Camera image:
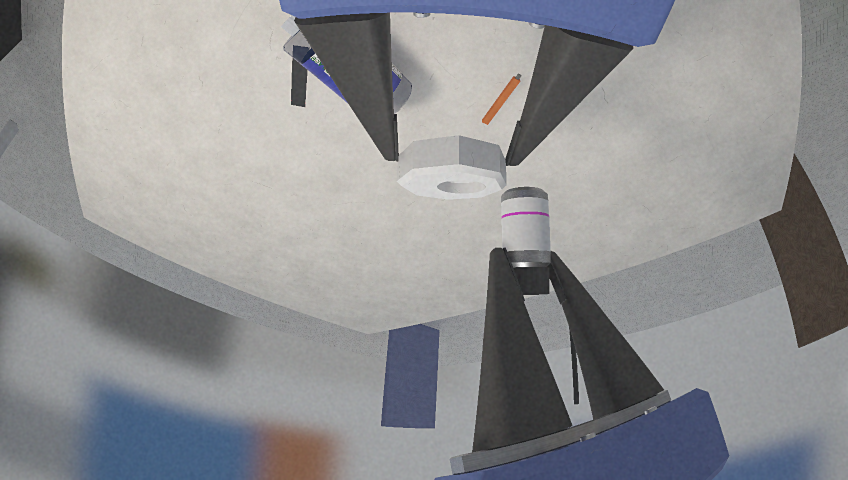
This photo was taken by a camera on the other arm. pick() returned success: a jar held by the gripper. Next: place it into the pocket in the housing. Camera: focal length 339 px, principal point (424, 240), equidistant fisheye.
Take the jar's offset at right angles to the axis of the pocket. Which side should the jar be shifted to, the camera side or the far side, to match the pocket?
The far side, 4.6 mm.
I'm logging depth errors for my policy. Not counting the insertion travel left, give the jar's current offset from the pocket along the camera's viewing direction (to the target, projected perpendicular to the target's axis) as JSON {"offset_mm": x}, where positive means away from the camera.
{"offset_mm": -4.6}
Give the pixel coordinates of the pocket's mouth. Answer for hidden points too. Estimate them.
(461, 187)
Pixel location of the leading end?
(524, 192)
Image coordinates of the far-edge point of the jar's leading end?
(522, 196)
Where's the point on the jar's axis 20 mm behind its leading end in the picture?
(525, 233)
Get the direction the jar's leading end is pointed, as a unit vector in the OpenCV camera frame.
[0.01, -0.99, 0.12]
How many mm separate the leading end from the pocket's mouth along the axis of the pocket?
4.0 mm
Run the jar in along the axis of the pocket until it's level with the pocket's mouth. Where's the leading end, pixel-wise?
(523, 183)
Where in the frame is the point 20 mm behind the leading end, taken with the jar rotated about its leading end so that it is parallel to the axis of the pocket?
(525, 233)
